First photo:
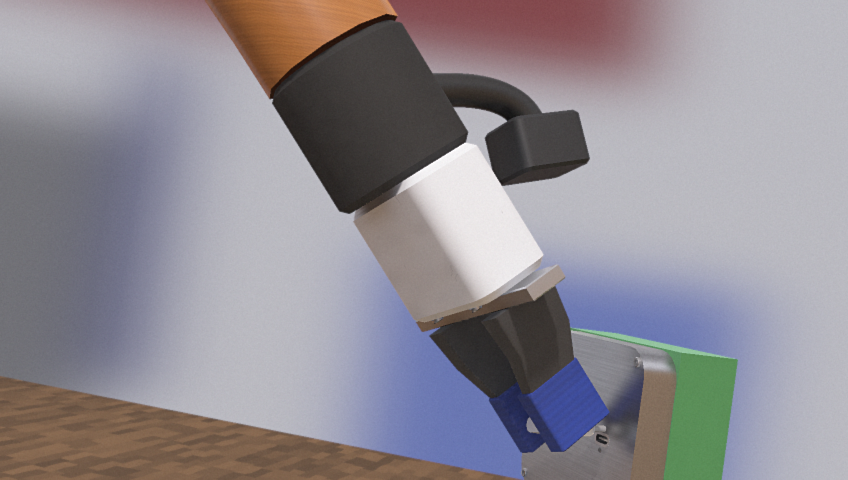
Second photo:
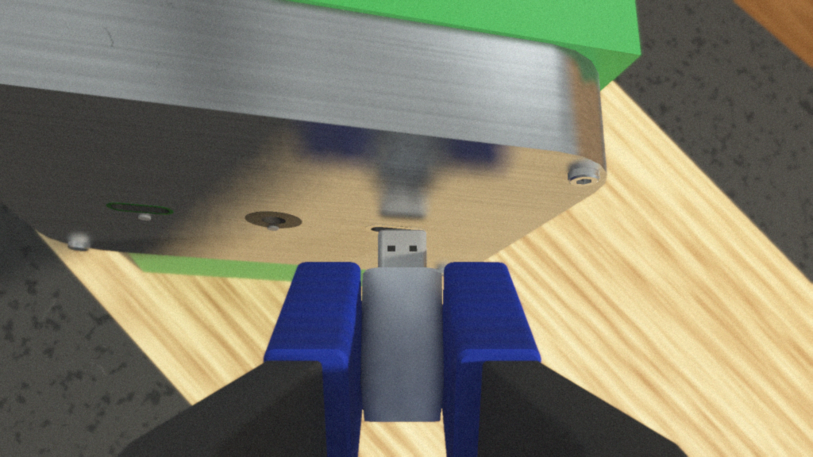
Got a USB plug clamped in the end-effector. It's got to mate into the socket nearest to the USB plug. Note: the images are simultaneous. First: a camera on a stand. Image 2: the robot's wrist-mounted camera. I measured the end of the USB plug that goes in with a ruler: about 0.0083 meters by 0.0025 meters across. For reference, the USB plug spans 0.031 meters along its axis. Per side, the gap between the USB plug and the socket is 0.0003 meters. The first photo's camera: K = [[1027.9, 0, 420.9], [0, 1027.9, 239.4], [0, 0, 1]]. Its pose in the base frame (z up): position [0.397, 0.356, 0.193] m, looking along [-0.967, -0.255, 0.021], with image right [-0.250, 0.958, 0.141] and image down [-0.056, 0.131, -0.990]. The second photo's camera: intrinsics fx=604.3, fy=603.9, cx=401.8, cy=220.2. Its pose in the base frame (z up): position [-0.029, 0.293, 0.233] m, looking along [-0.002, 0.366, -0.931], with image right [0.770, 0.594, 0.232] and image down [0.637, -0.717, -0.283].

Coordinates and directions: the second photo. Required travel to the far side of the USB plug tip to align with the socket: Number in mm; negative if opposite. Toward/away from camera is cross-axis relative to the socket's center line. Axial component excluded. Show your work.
The second photo: tip at [402, 231], socket at [395, 230]
The first photo: tip at [600, 429], socket at [601, 439]
Let g be the gap along the axis, d the offset away from the second photo's camera, and s the offset to the right in the second photo
s ≈ 1.1 mm
In the second photo it looks 0.1 mm out along the axis: 0.96 g + 0.28 d = 0.1
In the first photo it looks -4.0 mm across the axis (down is positive): 1.0 d - 0.05 s = -4.0
Solving: g = 1.3 mm, d = -3.9 mm
Answer: +3.9

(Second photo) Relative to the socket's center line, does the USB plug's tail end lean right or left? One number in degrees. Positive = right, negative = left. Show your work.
Tip at [402, 231]
30 mm back along its center line: [402, 414]
If it were straight, that would be at [398, 414]
The difference has a component of 3.7 px right
At about 6.34 px/mm, that's 3.7 / 6.34 = 0.6 mm
Its tail end leans asin(0.6 / 30) = 1° that way, so its tip points left
Answer: +1

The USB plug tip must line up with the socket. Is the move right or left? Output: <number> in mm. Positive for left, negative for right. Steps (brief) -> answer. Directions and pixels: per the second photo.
Tip at [402, 231], socket at [395, 230]
Gap along the axis ≈ 1.3 mm
Pushed straight in, it lands at [402, 224]
Its miss has a component of 6.5 px right
Scale that way ≈ 5.68 px/mm
Offset = 6.5 / 5.68 = 1.1 mm
Answer: +1.1

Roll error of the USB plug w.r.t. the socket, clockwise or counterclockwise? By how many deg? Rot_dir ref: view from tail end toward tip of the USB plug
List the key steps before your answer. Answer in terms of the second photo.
Across its tip, its midline runs from [378, 231] to [426, 231]
Matched to the socket, that would run from [378, 229] to [425, 232]
So it's rolled about 13° counterclockwise
Answer: 13° counterclockwise
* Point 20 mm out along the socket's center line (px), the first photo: [559, 435]
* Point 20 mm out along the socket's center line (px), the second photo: [393, 343]
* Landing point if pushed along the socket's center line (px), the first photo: [603, 429]

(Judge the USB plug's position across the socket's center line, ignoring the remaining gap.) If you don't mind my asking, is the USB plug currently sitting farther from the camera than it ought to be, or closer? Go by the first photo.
closer

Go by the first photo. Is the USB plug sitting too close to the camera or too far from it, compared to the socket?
Too close
